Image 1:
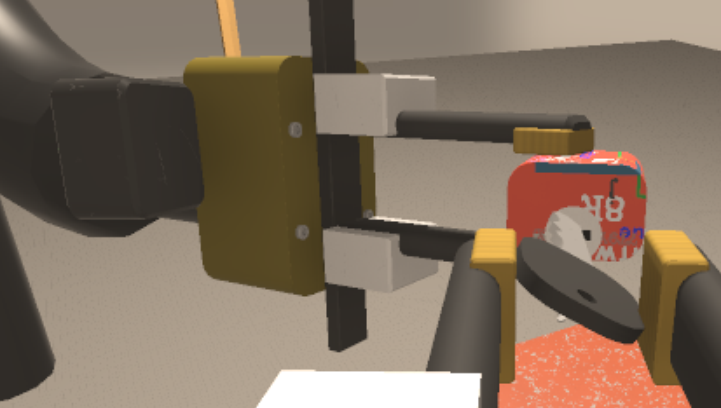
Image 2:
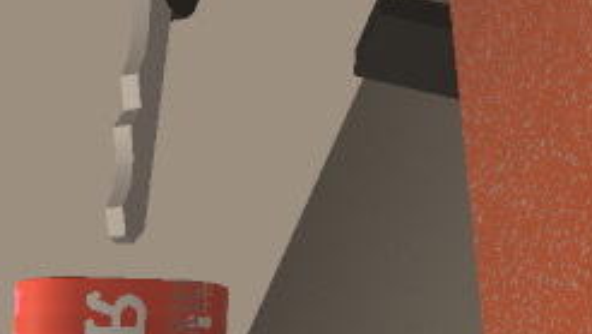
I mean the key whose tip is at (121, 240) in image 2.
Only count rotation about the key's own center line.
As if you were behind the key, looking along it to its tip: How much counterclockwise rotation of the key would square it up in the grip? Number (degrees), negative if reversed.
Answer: 29
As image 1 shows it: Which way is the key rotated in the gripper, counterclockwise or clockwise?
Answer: clockwise
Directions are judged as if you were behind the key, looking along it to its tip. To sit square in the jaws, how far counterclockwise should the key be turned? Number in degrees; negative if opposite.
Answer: 29
